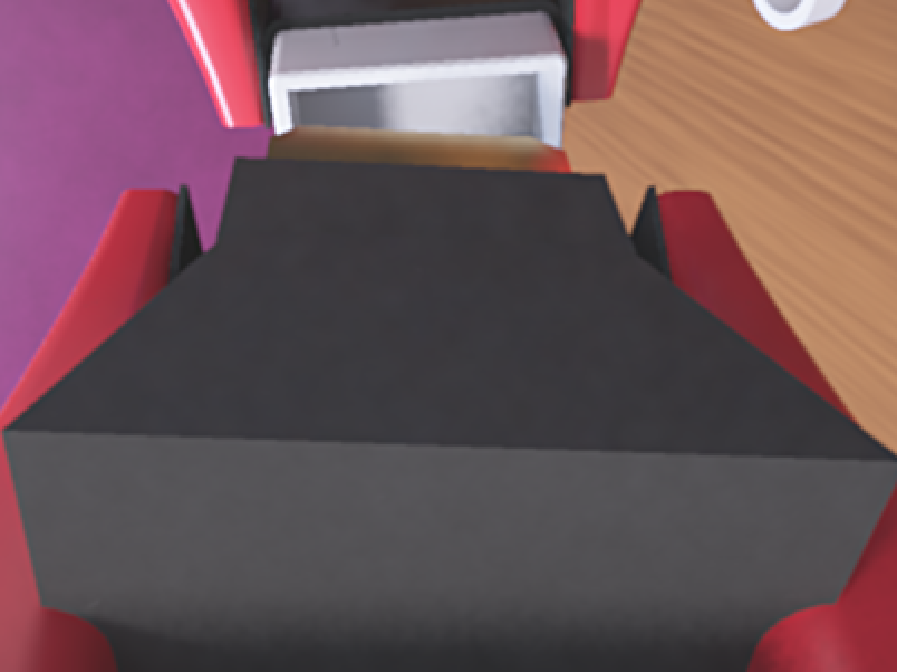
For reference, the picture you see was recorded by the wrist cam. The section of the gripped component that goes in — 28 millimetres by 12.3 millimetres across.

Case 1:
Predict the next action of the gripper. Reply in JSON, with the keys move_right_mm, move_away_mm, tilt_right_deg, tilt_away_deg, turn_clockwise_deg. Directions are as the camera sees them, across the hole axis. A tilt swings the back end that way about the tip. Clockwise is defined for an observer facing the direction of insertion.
{"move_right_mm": 1.4, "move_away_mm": 1.8, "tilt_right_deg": 1, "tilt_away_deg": 3, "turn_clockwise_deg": -7}
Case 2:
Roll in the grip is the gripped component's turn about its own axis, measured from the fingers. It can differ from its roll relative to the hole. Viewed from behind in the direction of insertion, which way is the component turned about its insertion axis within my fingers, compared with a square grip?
Clockwise
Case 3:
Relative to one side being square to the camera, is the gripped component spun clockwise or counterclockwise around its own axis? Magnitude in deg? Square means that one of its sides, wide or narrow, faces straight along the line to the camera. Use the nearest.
8 deg clockwise
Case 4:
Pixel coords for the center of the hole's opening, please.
(420, 134)
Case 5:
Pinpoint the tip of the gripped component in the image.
(411, 176)
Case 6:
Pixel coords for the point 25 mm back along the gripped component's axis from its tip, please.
(421, 318)
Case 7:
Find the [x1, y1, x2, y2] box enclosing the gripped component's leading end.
[299, 125, 529, 224]
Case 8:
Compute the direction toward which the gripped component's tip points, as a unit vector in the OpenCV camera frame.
[-0.01, -0.61, 0.79]
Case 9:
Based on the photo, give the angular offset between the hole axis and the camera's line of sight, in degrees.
28
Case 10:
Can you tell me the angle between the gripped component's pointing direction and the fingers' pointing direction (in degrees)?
22
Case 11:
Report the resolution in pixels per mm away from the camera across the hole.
8.1
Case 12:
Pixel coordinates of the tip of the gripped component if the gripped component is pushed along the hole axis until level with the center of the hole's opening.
(406, 121)
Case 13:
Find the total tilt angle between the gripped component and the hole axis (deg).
3
